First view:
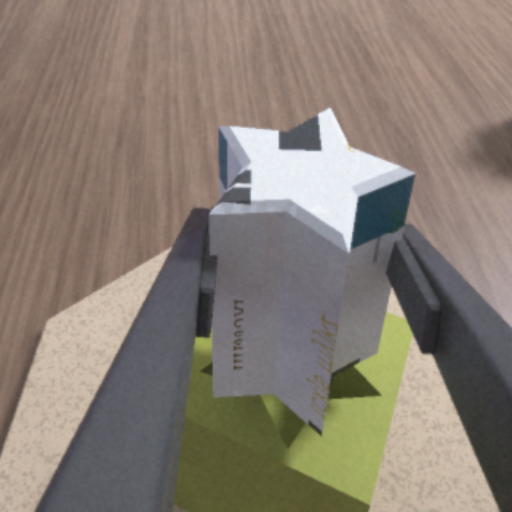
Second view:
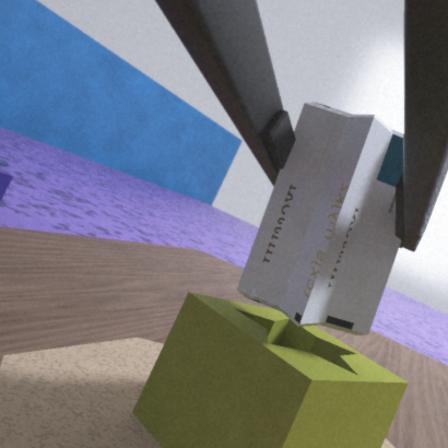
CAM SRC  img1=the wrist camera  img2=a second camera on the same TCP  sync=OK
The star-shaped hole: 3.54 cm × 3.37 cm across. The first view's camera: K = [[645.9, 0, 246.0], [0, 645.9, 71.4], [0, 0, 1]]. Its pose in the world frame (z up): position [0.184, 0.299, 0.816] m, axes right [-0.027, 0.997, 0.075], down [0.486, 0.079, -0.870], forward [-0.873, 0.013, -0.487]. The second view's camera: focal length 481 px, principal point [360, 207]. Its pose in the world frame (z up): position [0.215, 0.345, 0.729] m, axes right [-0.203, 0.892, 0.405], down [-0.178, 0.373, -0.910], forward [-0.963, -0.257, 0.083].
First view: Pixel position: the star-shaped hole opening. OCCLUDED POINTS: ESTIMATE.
[291, 357]
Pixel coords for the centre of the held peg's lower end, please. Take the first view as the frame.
[288, 353]
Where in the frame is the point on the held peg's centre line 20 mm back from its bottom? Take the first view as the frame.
[294, 284]
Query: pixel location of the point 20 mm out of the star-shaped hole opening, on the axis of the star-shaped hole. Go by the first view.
[303, 286]
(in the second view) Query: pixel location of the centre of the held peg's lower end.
[302, 312]
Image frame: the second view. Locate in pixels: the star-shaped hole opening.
[301, 338]
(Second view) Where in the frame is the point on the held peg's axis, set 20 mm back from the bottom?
[330, 233]
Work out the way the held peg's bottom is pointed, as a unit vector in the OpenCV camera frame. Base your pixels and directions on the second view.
[-0.34, 0.94, -0.03]
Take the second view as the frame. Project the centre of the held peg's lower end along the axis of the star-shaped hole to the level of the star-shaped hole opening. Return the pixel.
[291, 337]
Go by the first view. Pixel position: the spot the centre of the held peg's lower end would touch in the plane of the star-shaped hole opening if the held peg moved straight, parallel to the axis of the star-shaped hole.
[284, 375]
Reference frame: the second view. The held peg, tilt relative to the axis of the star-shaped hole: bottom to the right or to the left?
right
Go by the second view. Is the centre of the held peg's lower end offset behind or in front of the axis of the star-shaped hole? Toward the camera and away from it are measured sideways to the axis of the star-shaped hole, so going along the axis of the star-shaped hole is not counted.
in front
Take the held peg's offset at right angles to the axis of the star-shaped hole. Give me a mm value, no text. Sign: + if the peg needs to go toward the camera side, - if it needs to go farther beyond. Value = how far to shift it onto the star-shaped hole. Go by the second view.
-3.5
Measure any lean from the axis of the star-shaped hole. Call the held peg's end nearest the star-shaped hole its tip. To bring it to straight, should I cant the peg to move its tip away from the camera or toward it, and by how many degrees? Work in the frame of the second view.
Tip toward the camera, 3.1°
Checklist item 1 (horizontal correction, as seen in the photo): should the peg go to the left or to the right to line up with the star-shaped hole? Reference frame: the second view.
Right
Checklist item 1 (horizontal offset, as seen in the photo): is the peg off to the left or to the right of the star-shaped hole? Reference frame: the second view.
Left
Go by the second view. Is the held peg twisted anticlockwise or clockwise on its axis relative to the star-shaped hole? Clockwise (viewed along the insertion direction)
anticlockwise
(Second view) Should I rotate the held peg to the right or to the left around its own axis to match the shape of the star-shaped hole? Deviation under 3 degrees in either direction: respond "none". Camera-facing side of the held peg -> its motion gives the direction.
left
